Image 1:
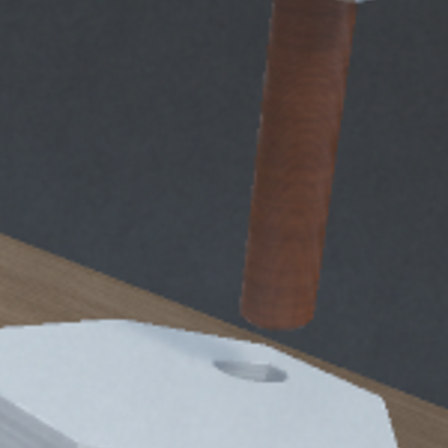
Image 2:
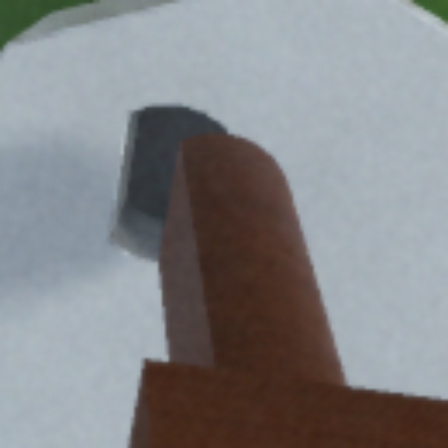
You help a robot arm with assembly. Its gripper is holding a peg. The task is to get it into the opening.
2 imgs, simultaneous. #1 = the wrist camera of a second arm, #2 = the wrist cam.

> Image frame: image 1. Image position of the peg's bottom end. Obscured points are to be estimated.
(275, 317)
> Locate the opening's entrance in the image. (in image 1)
(250, 369)
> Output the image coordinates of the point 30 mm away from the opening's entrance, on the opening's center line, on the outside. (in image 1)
(282, 234)
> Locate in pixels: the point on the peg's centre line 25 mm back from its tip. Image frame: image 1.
(290, 203)
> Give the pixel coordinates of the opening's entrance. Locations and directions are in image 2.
(166, 183)
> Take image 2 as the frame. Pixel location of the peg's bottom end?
(212, 205)
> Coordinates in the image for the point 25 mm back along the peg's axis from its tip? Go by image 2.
(230, 297)
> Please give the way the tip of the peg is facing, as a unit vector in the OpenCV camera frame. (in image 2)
[-0.09, -0.20, 0.98]
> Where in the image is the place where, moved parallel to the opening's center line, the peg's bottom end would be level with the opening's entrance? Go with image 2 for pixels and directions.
(215, 186)
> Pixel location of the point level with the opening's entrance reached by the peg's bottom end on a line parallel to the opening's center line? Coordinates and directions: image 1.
(261, 377)
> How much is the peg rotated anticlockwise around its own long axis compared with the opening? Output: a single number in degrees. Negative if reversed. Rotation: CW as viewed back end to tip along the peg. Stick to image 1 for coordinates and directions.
-1
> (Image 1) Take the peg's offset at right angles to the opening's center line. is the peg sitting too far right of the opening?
yes
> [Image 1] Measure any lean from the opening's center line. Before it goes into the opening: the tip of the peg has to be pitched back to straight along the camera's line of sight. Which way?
Toward the lens
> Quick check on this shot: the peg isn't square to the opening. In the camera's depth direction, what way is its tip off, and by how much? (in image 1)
Away from the camera, 10°
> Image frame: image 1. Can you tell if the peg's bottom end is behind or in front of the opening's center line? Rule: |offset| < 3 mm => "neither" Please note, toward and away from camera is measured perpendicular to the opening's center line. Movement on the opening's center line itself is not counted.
in front
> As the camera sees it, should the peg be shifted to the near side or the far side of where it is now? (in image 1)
the far side
